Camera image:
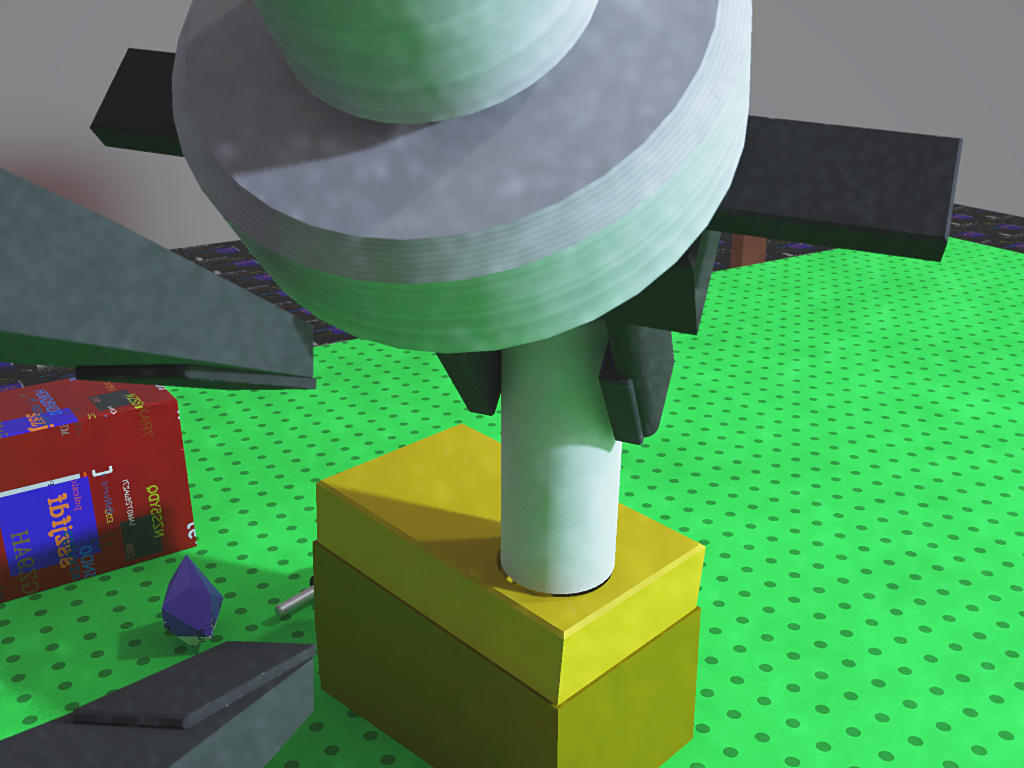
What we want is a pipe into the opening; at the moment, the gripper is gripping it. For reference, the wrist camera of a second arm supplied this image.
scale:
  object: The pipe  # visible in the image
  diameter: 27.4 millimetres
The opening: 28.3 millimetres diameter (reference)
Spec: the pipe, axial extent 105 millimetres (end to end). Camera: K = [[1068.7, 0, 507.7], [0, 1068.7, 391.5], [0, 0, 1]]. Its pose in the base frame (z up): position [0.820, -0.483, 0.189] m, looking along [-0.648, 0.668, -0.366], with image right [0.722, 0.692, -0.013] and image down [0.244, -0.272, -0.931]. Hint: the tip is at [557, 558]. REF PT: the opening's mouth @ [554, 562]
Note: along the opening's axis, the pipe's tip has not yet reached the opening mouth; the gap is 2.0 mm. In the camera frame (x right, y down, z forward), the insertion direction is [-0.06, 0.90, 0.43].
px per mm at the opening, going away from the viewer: 2.3
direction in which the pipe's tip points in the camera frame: [-0.01, 0.89, 0.45]
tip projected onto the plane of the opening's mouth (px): [556, 565]
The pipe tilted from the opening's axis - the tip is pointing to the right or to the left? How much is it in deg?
right, 3°
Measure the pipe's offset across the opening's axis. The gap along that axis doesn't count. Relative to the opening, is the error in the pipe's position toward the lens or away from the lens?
Toward the lens
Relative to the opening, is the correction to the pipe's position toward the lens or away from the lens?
Away from the lens
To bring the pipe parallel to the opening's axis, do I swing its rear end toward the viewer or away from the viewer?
away
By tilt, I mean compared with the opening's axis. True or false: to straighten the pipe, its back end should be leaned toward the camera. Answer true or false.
false
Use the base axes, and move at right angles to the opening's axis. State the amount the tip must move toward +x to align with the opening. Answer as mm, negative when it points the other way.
-1.4
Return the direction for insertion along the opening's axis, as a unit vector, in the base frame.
[-0.10, 0.00, -1.00]
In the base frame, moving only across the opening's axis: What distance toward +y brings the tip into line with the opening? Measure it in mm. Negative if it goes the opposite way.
+0.8
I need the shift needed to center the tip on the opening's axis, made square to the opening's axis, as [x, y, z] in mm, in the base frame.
[-1.4, 0.8, 0.1]
